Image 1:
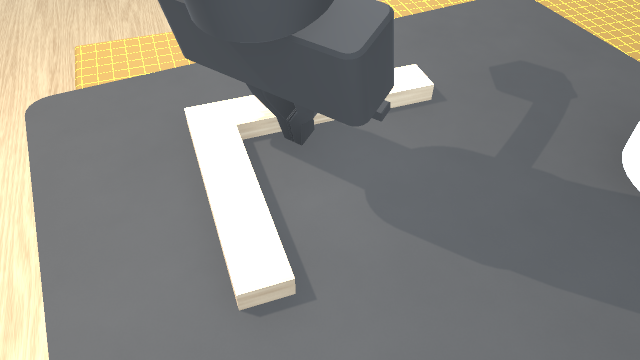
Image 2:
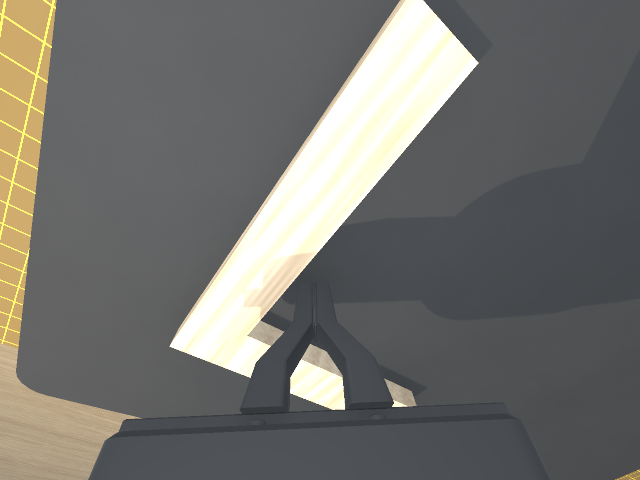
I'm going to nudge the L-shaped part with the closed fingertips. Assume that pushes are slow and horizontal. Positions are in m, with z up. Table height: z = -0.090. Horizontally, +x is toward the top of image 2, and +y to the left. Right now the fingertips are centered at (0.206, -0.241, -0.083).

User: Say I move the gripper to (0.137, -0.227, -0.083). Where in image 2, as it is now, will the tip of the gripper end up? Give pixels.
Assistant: (290, 385)

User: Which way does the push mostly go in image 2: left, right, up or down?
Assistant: down

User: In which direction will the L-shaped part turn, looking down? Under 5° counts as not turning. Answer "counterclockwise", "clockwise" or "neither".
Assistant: neither
